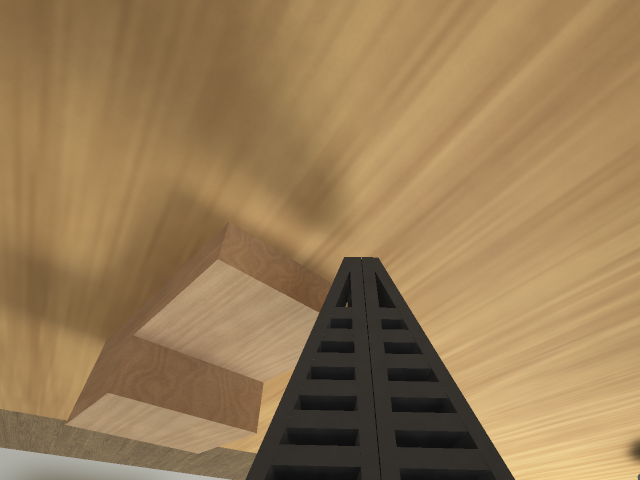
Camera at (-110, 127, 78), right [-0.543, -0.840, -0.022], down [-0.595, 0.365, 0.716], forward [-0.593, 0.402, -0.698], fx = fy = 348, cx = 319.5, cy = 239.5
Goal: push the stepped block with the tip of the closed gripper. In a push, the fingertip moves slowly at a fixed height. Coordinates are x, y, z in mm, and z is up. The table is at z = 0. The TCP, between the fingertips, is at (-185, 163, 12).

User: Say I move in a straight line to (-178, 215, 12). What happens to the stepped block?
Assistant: It slides, and turns counterclockwise by about 15° (seen from above).
